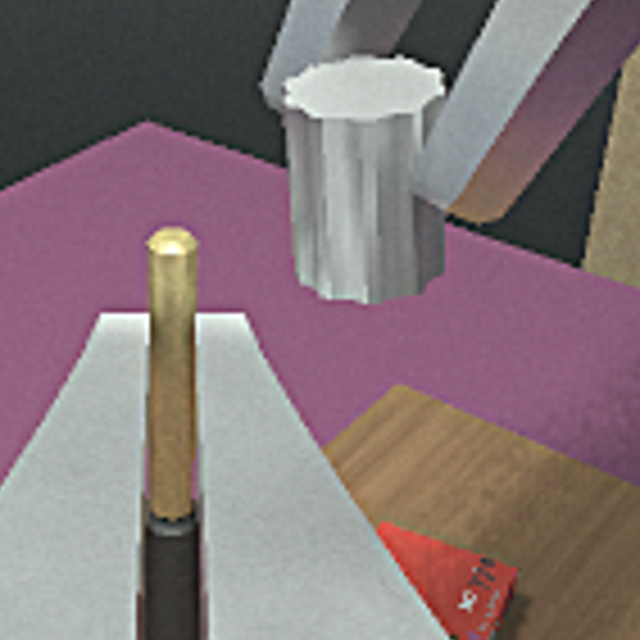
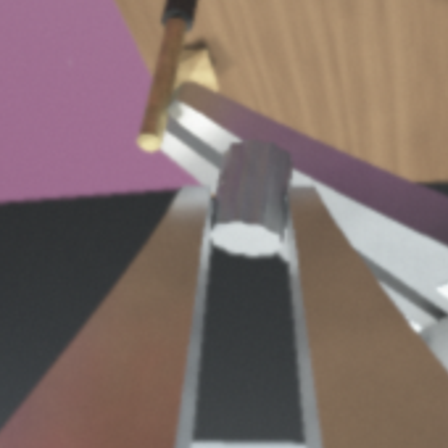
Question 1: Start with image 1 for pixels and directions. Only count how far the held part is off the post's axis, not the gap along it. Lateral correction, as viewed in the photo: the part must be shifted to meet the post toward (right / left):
Left

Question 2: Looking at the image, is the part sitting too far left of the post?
No

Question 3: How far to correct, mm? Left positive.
26 mm

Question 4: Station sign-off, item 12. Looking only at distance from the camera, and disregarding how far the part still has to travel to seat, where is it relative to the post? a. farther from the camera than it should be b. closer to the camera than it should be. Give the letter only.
b

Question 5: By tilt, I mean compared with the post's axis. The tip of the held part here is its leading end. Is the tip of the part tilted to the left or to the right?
The tip is tilted to the right.

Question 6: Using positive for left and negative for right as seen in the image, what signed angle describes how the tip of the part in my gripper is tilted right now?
-6°

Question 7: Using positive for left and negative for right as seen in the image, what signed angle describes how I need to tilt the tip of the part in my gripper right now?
6°
